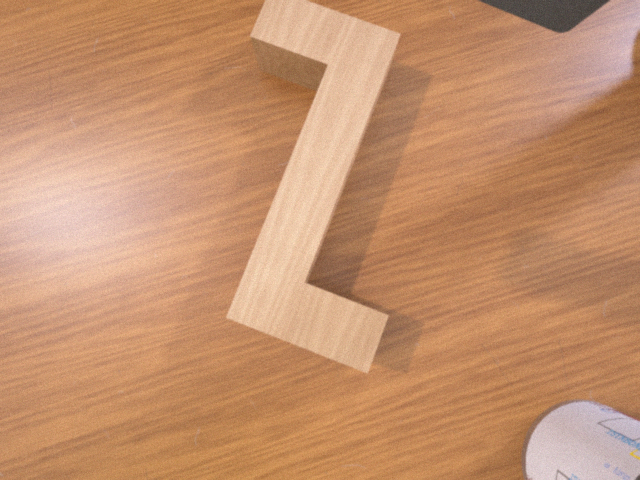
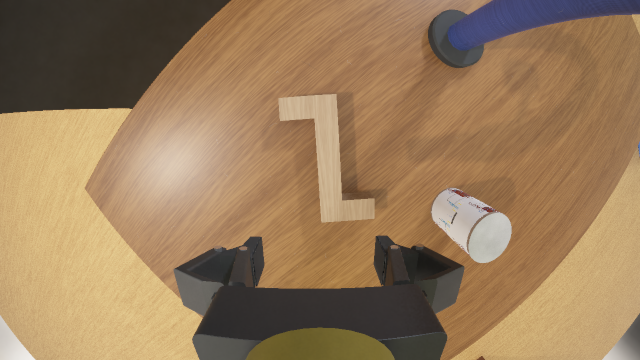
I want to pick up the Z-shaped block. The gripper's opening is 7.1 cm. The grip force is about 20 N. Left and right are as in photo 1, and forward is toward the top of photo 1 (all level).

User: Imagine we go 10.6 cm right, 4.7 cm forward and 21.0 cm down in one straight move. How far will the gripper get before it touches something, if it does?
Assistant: About 21.4 cm
